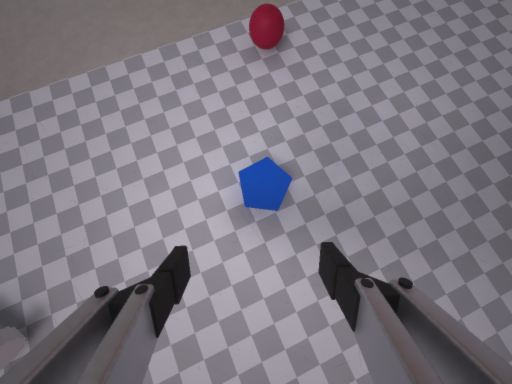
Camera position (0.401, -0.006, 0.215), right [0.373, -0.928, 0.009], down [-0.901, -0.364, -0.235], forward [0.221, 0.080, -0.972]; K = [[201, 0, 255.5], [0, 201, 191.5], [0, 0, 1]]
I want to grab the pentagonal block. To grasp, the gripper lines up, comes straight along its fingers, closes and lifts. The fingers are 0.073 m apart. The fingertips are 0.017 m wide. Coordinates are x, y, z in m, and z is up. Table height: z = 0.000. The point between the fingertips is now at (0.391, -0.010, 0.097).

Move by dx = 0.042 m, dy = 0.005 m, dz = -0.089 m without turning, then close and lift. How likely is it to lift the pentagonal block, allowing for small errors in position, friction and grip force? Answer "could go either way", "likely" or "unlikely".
could go either way

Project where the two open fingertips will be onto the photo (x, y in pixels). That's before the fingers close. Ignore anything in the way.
(230, 211) and (300, 209)

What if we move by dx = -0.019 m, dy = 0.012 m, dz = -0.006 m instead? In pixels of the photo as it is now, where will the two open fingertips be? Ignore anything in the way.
(159, 283) and (285, 280)

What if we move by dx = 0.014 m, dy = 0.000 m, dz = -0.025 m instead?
(209, 238) and (313, 235)

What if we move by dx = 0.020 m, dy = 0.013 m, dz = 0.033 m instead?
(158, 211) and (328, 207)

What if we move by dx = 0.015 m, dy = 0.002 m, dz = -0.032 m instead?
(210, 236) and (309, 233)

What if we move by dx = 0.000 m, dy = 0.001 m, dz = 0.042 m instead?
(149, 271) and (351, 266)

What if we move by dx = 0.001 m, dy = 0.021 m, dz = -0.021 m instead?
(171, 245) and (280, 242)

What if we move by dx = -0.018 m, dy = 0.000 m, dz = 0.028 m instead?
(147, 312) and (326, 307)

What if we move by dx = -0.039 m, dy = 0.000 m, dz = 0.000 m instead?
(155, 334) and (296, 330)
